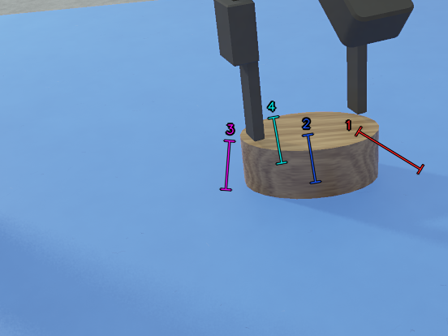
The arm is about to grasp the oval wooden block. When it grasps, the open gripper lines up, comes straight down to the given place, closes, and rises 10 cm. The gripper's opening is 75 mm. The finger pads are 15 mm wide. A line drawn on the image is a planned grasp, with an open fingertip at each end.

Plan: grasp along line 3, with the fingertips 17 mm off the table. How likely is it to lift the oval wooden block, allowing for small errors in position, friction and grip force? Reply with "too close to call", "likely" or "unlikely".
unlikely
